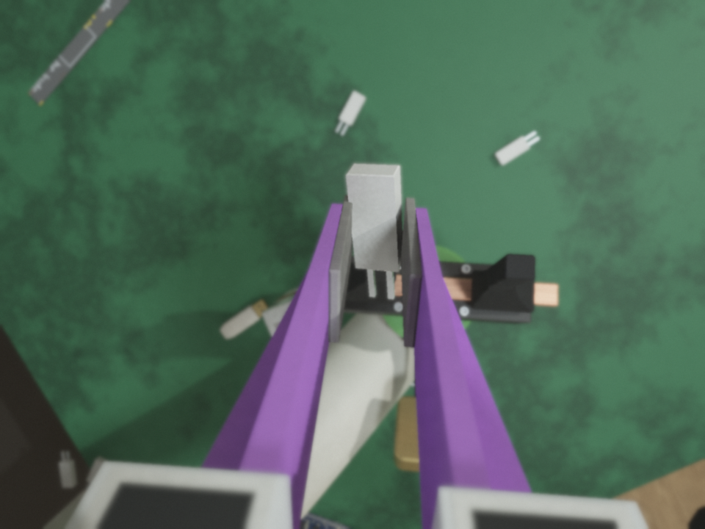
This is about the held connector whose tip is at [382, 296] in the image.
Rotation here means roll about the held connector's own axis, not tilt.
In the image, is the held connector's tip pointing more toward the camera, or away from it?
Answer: away
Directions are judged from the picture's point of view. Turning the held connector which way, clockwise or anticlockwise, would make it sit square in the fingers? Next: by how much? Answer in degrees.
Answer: 13 deg anticlockwise
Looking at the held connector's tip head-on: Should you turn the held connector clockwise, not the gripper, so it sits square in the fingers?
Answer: yes
